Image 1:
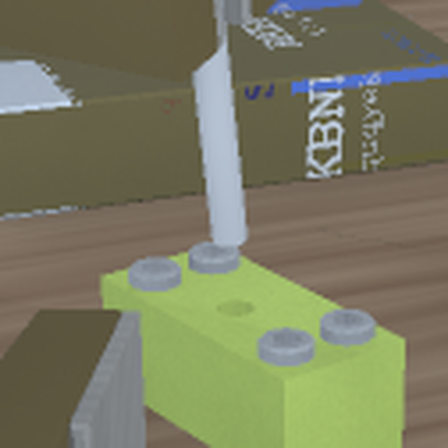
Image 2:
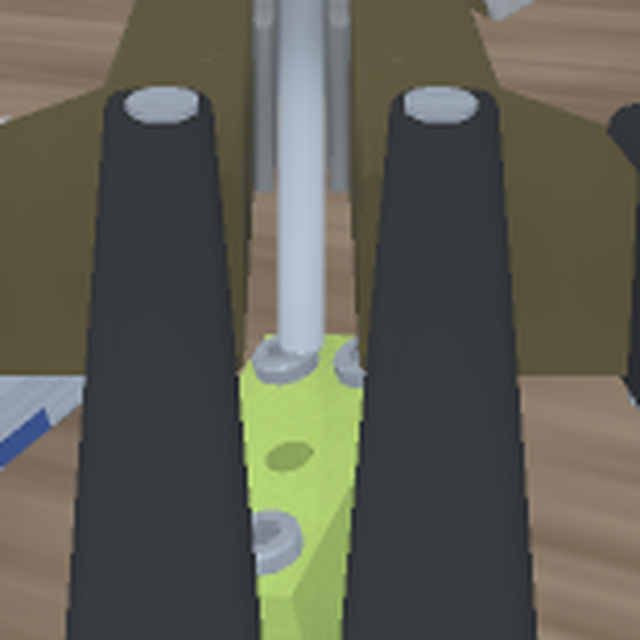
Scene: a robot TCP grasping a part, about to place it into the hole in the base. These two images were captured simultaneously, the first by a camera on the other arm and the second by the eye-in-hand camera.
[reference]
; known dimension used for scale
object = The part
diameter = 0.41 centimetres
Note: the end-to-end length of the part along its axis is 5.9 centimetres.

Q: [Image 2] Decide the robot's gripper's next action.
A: Tilt the part's rear end 13 degrees left, pivoting on its tip. Shift the part 0.37 cm left and 0.10 cm towards the camera. Then guide it straight in.

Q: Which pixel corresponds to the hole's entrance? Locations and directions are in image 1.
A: (235, 308)

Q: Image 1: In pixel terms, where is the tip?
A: (230, 242)

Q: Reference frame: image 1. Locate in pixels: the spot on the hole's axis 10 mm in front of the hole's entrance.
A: (235, 232)

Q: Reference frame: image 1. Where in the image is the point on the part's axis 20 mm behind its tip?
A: (214, 95)

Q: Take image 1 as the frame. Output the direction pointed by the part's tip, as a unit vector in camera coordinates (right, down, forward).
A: [0.04, 0.81, 0.59]

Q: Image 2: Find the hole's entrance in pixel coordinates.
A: (289, 456)

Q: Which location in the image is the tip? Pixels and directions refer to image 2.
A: (301, 348)

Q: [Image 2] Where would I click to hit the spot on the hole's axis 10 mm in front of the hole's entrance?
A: (265, 367)

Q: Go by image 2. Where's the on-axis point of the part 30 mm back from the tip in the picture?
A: (301, 48)

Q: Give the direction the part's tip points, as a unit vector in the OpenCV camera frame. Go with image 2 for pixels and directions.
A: [0.00, 0.96, 0.29]

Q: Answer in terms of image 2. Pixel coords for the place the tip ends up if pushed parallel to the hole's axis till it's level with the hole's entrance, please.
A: (324, 439)

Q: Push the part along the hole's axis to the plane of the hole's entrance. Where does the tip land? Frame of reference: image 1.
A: (231, 320)

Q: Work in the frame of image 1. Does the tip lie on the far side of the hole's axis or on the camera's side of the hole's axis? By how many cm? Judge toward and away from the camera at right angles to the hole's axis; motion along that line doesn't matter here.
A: camera's side, 0.38 cm
